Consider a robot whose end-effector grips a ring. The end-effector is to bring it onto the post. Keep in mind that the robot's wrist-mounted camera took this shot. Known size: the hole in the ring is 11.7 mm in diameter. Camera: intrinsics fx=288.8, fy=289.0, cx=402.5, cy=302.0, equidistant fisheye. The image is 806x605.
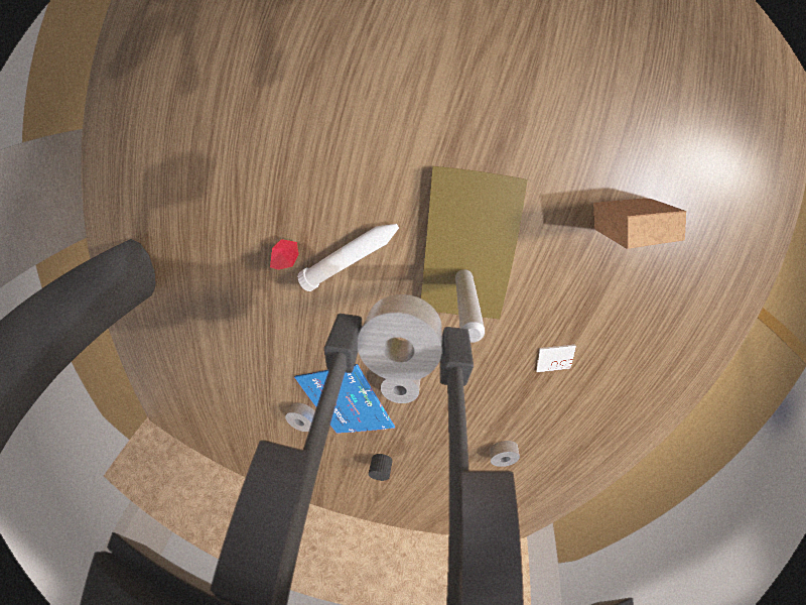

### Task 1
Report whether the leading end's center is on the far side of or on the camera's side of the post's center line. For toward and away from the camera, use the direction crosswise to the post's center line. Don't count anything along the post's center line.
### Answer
Camera's side
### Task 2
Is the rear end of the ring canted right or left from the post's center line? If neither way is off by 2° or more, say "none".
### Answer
none
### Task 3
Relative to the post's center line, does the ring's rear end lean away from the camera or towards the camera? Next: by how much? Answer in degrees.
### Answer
Towards, 1°
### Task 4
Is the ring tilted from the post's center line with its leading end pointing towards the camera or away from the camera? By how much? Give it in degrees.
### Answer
Away, 1°
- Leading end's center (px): (403, 328)
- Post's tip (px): (472, 334)
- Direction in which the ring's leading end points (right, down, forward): [0.12, -0.45, 0.88]
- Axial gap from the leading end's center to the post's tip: 8 mm
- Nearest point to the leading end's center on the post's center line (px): (474, 345)
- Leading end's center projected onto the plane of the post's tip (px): (405, 318)
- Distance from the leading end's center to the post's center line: 31 mm
